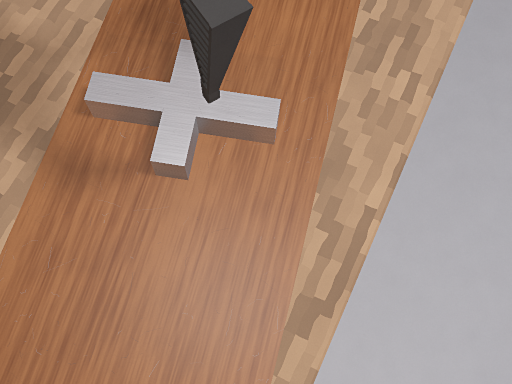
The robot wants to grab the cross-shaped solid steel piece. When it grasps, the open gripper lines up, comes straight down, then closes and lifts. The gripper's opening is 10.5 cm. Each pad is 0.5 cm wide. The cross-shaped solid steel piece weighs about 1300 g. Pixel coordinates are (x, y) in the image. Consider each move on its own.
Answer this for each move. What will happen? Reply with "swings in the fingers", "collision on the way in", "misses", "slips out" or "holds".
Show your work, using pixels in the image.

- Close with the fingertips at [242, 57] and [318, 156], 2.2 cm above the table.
Way in: clear.
The fingers overlap it by 0.6 cm from their tips.
They meet a corner or a slope.
That's too steep for friction to hold.
Answer: slips out

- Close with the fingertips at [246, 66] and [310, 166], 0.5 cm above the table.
Way in: clear.
The fingers overlap it by 2.2 cm from their tips.
They meet a corner or a slope.
That's too steep for friction to hold.
Answer: slips out
